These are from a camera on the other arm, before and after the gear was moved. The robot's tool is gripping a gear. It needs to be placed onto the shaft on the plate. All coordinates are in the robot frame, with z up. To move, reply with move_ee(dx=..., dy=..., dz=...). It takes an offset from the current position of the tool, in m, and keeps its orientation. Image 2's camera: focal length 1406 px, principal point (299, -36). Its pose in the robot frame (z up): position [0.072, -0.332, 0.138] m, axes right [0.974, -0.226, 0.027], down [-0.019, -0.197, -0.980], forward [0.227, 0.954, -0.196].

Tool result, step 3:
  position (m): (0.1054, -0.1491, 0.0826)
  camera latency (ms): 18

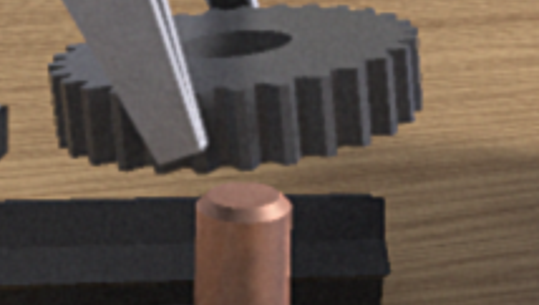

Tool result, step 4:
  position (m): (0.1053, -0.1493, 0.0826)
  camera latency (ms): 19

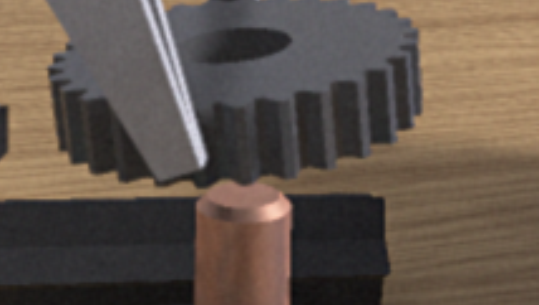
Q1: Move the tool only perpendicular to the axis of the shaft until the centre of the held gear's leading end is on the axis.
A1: move_ee(dx=0.0017, dy=0.0053, dz=0.0000)
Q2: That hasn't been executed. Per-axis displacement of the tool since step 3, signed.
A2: (-0.0001, -0.0002, 0.0000)
